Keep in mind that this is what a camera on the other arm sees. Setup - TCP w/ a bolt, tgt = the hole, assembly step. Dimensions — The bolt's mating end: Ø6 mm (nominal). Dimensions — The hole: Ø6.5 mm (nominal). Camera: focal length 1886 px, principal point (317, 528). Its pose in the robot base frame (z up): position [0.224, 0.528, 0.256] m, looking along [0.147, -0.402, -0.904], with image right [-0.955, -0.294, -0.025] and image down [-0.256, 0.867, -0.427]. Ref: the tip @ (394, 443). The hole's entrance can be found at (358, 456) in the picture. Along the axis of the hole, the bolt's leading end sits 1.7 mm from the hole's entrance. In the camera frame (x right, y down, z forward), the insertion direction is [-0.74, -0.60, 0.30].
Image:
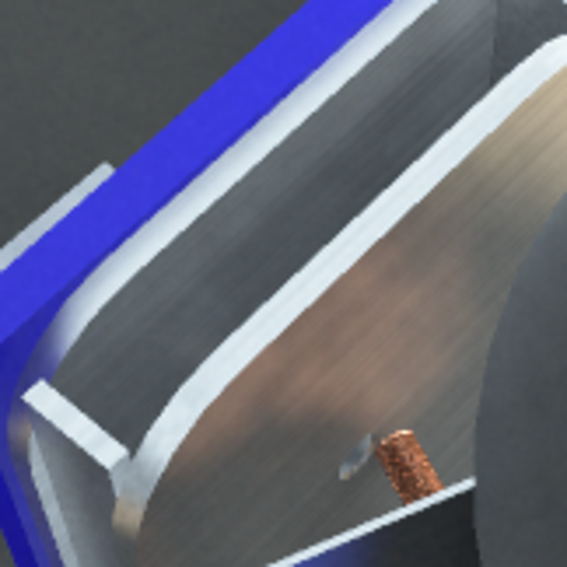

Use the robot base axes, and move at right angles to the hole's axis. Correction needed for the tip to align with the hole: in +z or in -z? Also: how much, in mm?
1.5 mm +z
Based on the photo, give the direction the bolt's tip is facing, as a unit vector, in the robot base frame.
[0.68, -0.73, 0.00]
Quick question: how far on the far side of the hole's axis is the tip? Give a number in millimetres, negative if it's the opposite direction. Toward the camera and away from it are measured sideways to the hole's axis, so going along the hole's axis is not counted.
3.3
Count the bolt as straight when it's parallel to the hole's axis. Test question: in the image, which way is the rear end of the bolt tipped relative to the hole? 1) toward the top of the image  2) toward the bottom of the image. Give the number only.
2
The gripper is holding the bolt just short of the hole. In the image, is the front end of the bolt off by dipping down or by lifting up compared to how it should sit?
up
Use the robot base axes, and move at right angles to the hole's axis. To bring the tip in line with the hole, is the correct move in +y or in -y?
+y
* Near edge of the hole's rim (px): (352, 452)
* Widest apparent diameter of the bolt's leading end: 43 px
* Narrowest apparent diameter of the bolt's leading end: 18 px
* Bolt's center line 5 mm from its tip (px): (410, 472)
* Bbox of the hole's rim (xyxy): [342, 436, 374, 476]
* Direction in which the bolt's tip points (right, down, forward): [-0.43, -0.81, 0.40]
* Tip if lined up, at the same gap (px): (367, 464)
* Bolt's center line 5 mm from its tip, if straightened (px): (422, 465)
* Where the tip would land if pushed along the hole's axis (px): (384, 435)
